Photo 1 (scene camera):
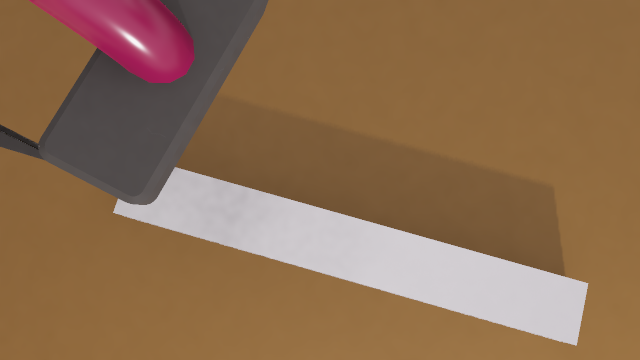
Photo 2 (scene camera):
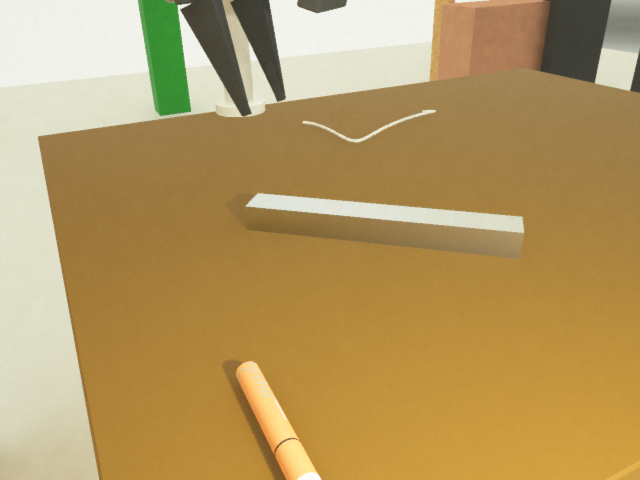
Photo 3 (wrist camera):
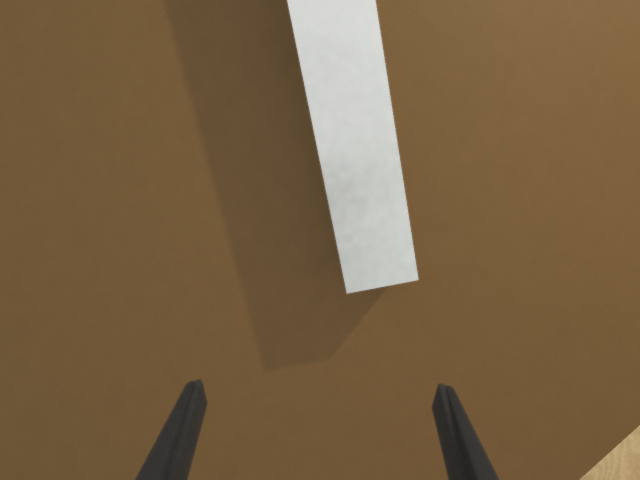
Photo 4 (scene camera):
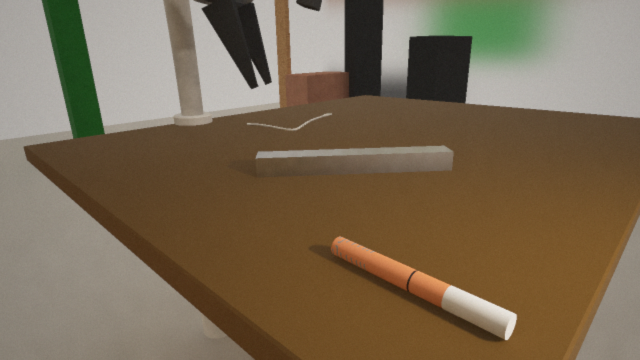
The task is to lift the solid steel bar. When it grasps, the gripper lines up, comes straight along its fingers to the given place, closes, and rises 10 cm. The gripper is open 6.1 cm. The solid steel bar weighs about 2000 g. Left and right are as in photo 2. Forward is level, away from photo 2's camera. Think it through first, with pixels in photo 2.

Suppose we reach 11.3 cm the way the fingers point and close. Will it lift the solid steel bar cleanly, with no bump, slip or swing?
Open fingertips: [287, 220] and [315, 199]
Their height above the table: 1.2 cm
Way in: a finger hits the solid steel bar at [277, 205].
Answer: No.
